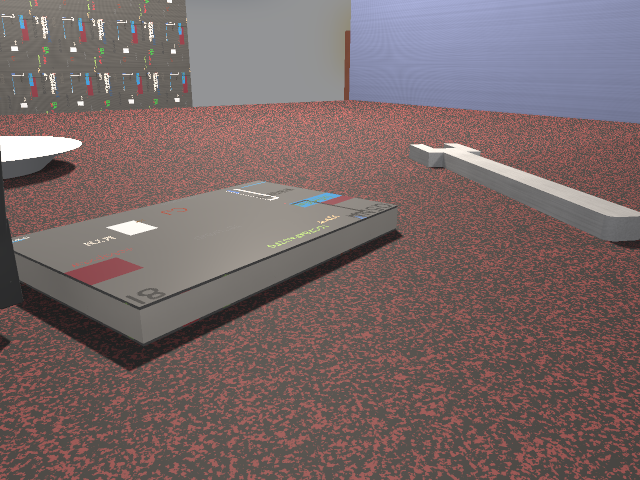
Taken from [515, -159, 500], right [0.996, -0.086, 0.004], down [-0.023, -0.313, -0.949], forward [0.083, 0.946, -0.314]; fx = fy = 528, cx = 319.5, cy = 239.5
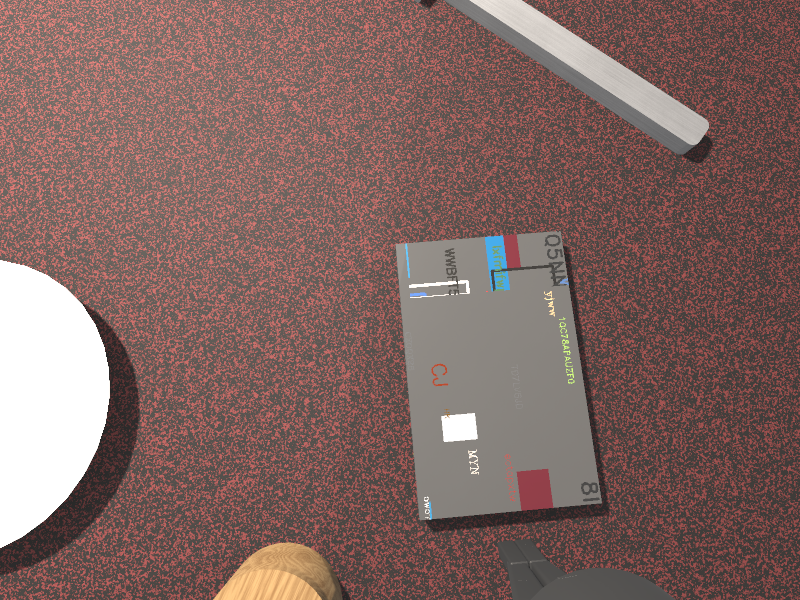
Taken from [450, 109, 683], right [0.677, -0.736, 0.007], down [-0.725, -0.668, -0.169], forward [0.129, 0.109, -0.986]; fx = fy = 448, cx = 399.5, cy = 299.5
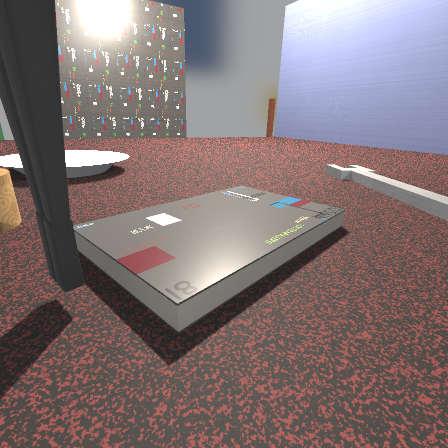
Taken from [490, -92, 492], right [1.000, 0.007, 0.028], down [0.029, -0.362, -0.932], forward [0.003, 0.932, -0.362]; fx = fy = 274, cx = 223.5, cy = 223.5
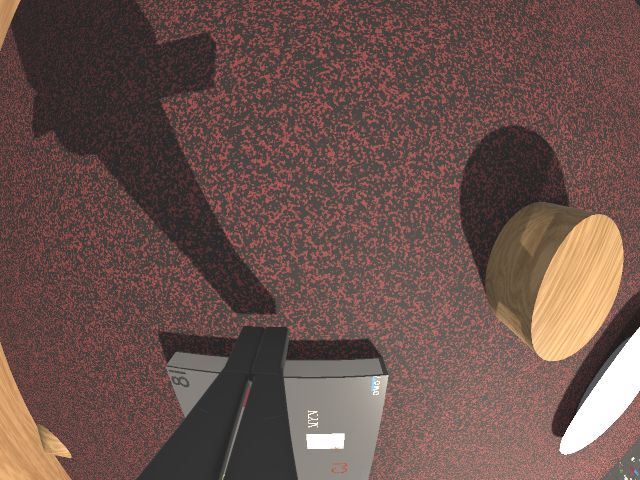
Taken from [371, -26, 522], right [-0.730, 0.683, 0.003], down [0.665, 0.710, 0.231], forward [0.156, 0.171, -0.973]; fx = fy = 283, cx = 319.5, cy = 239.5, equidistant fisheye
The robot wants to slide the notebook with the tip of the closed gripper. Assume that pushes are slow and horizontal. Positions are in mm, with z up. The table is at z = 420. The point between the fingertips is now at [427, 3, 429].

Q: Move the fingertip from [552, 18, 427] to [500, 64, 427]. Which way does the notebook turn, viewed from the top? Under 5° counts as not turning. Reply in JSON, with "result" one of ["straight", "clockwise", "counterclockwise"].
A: {"result": "straight"}
